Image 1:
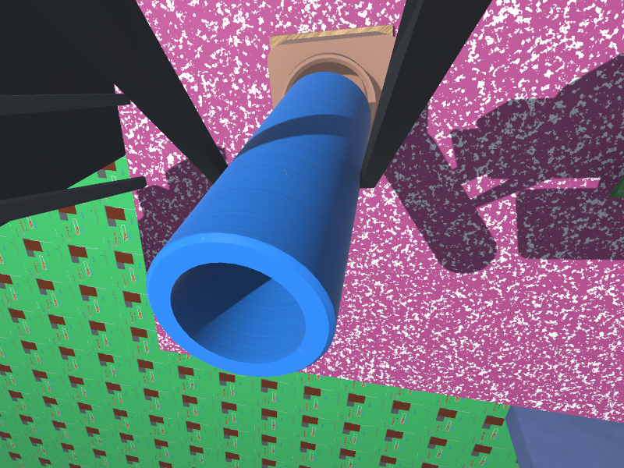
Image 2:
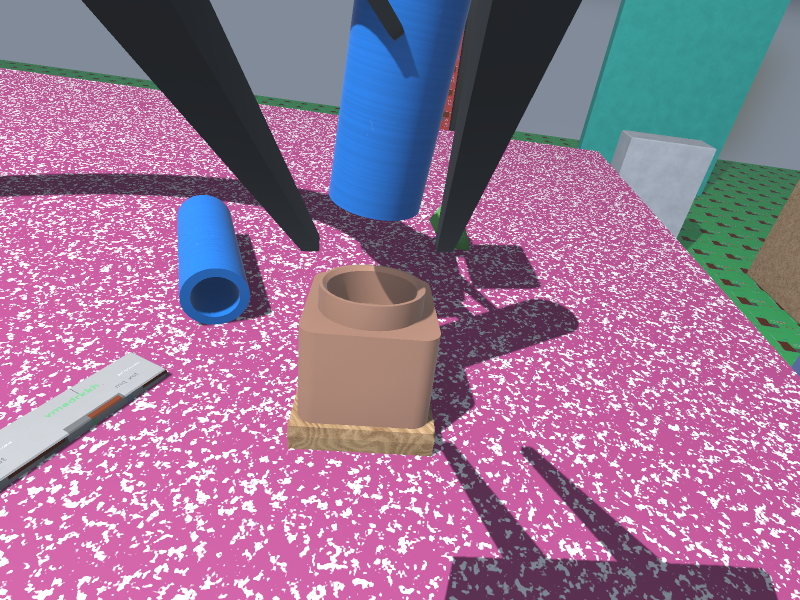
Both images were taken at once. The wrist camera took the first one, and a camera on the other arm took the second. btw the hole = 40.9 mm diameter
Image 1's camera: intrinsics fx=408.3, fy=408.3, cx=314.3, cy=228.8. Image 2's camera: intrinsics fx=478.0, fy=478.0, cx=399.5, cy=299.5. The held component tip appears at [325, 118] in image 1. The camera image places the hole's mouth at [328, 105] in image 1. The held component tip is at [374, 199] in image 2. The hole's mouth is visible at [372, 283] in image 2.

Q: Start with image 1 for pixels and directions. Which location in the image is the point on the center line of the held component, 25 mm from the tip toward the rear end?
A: [315, 141]
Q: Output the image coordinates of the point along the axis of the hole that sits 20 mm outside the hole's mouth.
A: [328, 114]
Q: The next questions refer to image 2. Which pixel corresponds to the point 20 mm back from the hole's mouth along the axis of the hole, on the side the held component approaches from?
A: [376, 240]
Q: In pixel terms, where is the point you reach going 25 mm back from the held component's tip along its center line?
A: [386, 139]
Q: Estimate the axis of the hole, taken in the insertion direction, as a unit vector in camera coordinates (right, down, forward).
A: [-0.10, 0.91, 0.41]
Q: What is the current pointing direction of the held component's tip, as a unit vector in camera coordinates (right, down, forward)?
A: [-0.20, 0.81, 0.55]
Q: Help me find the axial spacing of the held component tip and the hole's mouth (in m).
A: 0.0380
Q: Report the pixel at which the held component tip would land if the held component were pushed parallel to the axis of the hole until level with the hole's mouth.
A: [367, 284]
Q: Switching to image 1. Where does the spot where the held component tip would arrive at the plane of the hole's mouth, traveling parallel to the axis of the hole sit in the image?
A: [324, 101]
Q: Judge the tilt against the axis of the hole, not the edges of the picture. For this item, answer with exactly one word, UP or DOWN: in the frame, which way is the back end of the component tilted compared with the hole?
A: DOWN
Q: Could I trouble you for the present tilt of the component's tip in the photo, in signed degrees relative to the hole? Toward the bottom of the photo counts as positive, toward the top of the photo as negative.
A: -6°
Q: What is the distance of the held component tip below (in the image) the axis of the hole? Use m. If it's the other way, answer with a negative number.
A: -0.0021
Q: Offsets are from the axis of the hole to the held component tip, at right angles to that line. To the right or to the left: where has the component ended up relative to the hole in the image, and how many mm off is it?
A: To the left, 1.7 mm
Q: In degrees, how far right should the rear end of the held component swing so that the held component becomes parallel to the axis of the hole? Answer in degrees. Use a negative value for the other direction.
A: 9
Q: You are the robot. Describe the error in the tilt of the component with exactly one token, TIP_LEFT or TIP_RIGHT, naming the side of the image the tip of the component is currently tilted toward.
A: TIP_RIGHT
